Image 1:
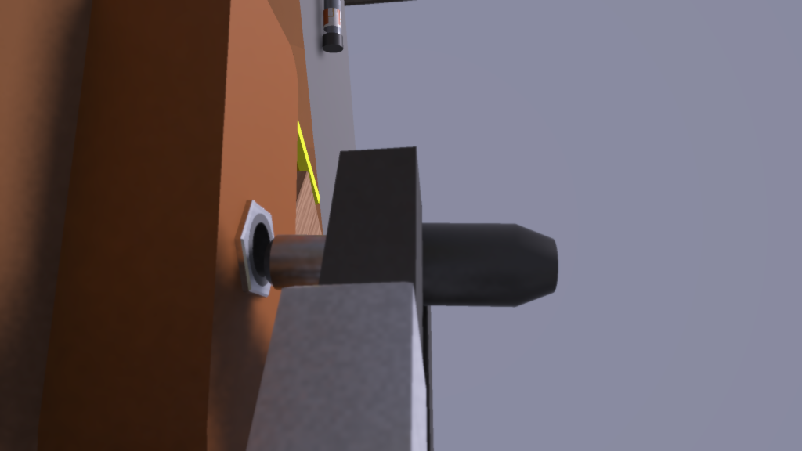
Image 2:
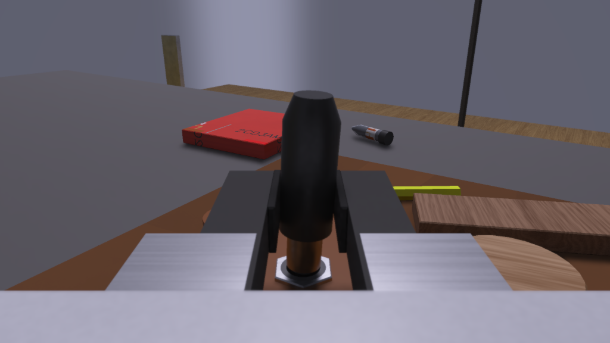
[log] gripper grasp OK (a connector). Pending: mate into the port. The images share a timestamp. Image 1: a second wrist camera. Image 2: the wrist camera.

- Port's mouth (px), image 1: (261, 249)
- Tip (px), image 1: (269, 261)
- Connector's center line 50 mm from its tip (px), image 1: (532, 265)
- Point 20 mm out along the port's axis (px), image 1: (362, 245)
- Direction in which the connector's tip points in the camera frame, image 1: [-1.00, -0.01, 0.07]
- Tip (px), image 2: (303, 267)
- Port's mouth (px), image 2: (303, 267)
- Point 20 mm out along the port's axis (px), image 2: (303, 210)
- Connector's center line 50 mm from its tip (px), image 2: (312, 108)
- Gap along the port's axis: 2.3 mm
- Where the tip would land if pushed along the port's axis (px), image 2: (303, 273)
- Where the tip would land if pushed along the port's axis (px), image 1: (258, 262)

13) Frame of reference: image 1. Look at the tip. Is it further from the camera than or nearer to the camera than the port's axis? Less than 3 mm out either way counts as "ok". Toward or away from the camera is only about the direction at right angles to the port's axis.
ok

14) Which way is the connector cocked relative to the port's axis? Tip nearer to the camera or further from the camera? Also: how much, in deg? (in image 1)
Nearer, 1°

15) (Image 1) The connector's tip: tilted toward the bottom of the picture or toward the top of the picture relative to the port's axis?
Up

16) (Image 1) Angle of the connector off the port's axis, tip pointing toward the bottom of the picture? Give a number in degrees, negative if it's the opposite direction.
-3
